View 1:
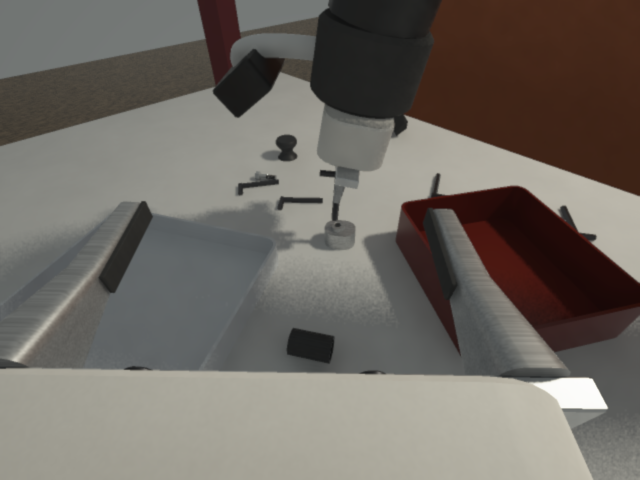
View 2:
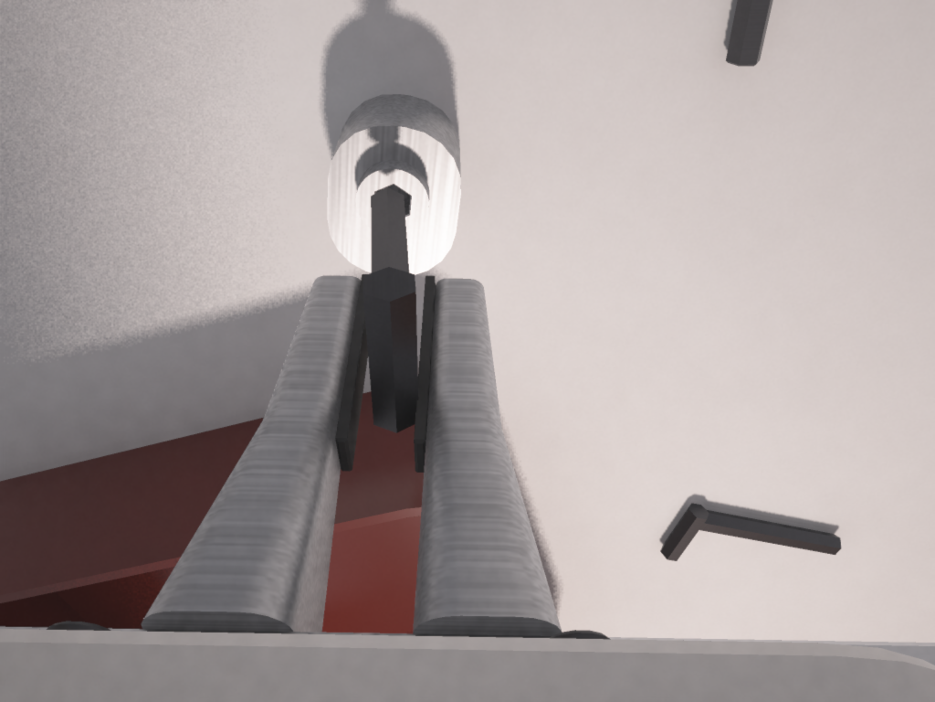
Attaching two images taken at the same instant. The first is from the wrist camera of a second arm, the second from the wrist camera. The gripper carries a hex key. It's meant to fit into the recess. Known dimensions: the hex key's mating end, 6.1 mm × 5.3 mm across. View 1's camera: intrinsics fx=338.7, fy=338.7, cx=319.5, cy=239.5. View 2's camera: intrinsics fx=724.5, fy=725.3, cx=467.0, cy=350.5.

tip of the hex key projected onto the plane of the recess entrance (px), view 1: (334, 224)
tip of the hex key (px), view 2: (387, 202)
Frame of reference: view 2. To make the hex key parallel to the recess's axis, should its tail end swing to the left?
yes
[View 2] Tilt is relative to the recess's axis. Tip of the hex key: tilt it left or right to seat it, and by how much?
Right by 5.6°
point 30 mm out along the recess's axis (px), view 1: (338, 198)
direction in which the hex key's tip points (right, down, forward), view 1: [-0.05, 0.79, 0.61]
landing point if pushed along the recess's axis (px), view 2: (390, 187)
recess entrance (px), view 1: (337, 224)
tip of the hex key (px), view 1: (334, 219)
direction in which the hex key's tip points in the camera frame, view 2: [-0.10, -0.65, 0.75]
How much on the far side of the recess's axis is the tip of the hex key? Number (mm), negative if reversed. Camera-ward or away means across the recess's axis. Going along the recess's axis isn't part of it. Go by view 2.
-2.9
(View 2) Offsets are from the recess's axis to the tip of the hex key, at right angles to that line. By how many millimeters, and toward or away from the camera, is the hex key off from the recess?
2.9 mm toward the camera.
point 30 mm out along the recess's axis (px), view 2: (377, 297)
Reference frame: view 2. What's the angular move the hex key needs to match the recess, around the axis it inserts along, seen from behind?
5.9 degrees clockwise
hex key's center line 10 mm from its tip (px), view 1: (335, 210)
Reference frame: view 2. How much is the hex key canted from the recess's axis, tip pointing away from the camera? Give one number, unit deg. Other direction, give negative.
-2.7
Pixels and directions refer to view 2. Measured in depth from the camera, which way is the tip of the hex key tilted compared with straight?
Toward the camera
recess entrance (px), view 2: (392, 203)
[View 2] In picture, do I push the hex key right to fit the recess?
Yes
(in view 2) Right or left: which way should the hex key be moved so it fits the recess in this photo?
right
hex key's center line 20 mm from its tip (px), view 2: (390, 272)
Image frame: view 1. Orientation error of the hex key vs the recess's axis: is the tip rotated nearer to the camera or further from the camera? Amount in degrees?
4.8 degrees nearer
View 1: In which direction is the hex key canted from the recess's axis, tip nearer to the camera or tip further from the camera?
nearer
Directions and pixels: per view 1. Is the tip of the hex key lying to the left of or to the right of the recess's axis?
left
